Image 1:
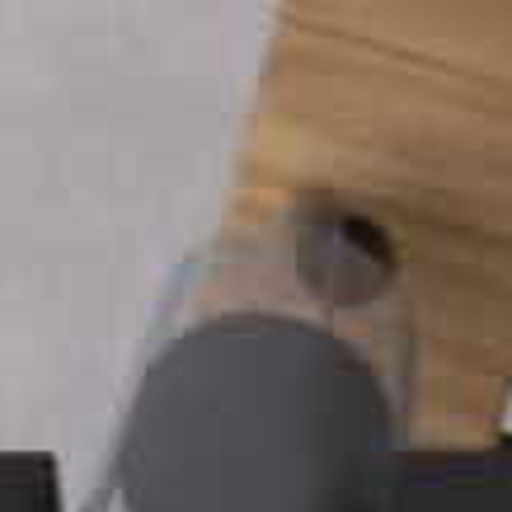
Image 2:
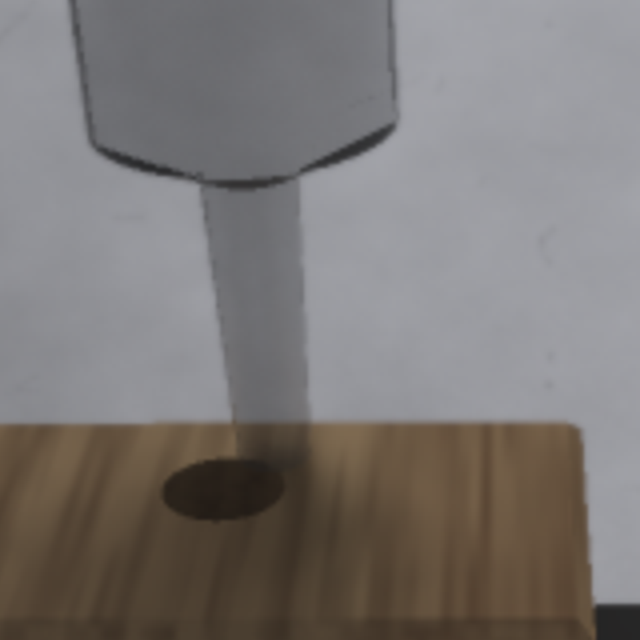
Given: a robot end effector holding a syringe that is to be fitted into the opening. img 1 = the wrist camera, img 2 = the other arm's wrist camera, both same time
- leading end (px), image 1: [312, 216]
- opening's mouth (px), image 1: [344, 260]
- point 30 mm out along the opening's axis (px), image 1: [315, 447]
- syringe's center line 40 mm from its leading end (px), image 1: [253, 479]
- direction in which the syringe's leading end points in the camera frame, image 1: [0.00, -0.52, 0.85]
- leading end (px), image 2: [274, 454]
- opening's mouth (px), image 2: [223, 488]
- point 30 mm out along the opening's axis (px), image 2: [177, 20]
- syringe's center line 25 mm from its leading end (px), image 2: [239, 75]
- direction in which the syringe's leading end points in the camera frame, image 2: [0.02, 0.81, 0.58]
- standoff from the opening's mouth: 1 mm
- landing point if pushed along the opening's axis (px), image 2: [275, 463]
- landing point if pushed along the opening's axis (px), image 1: [313, 213]

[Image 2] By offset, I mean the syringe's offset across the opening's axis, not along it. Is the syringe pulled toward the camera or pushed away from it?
pushed

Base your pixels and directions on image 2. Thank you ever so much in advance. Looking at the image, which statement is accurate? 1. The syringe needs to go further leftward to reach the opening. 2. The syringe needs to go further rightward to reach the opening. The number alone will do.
1
